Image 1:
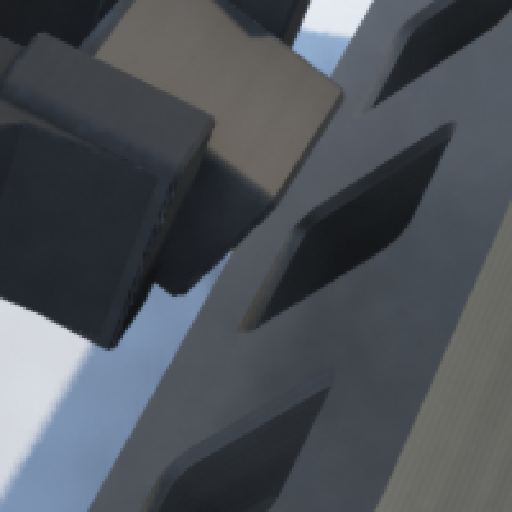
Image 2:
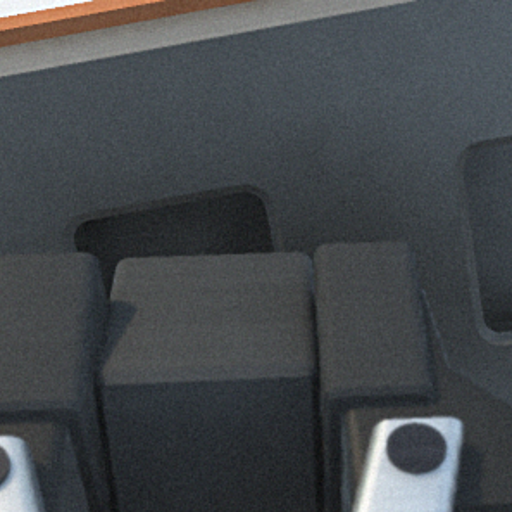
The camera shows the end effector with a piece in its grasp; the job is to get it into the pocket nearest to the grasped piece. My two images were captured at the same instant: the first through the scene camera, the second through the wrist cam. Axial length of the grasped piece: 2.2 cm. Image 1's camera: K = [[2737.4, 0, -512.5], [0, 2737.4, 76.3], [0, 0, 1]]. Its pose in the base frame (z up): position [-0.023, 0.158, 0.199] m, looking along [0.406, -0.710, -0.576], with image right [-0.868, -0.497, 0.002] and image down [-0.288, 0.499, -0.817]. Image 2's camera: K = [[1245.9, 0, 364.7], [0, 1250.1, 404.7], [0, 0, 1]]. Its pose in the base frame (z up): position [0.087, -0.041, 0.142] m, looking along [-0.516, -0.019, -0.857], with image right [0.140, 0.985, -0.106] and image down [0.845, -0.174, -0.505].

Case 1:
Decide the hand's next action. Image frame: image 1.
Tilt the piece's back end 8.1° right and 6.3° toward the camera, pivoting on its leading end. Turn it 8.8° counterclockwise, as seen from its back end. Move the piece 3.5 mm right and 2.1 mm away from the camera. Then guide it straight in.
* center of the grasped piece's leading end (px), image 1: (263, 198)
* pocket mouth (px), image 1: (346, 228)
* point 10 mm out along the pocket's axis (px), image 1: (272, 153)
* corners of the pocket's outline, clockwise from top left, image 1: (300, 220), (452, 122), (397, 237), (240, 334)
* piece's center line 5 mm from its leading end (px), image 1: (220, 165)
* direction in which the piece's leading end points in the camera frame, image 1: [0.78, 0.62, -0.13]
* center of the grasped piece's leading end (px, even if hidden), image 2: (220, 335)
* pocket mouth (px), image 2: (186, 301)
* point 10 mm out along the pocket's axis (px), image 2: (178, 334)
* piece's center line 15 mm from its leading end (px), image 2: (216, 420)
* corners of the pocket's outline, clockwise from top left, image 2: (67, 226), (261, 191), (298, 372), (116, 405)
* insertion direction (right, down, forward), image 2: [-0.05, -0.39, 0.92]
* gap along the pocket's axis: 7.9 mm
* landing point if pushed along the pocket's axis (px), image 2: (224, 310)
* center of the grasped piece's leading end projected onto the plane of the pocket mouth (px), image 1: (322, 257)
